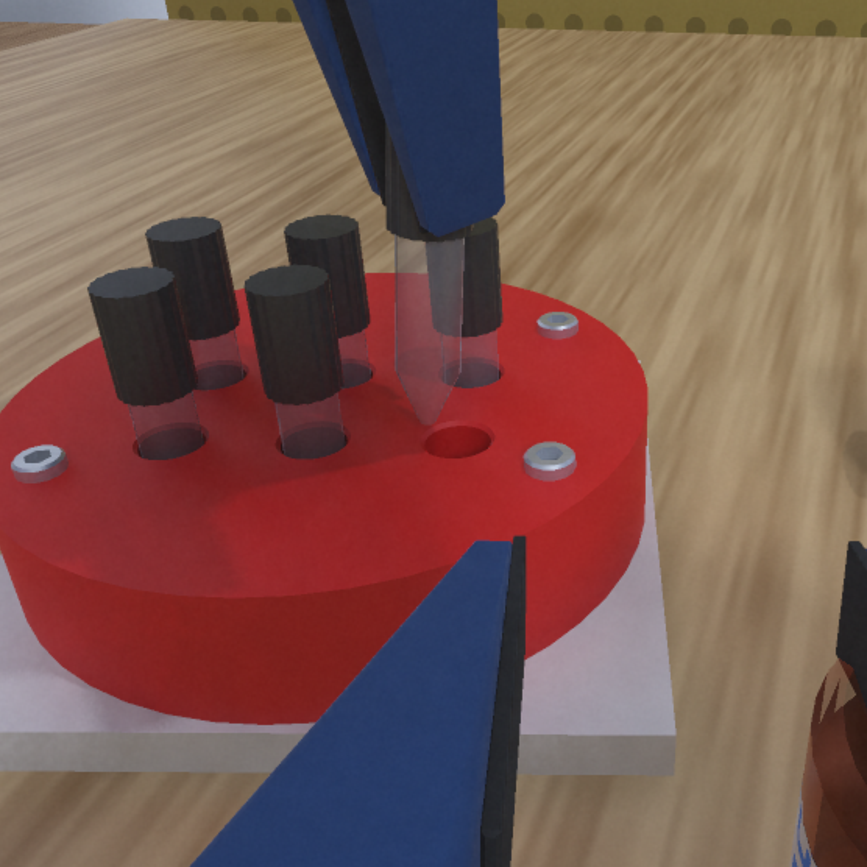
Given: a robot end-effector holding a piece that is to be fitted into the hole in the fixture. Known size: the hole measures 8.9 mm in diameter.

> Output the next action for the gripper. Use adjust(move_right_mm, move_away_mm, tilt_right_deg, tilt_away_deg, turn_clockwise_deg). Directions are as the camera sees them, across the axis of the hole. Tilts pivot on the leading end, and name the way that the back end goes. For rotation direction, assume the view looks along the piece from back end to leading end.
adjust(3.7, 1.2, -6, -1, 0)
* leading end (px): x=427, y=421
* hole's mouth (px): x=457, y=438
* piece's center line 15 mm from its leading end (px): x=428, y=314
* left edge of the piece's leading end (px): x=419, y=421
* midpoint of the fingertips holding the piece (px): x=438, y=206
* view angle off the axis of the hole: 59.5°
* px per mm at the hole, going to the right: 7.5
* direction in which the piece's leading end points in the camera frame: [-0.07, 0.87, 0.49]
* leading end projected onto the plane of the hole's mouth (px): x=430, y=446
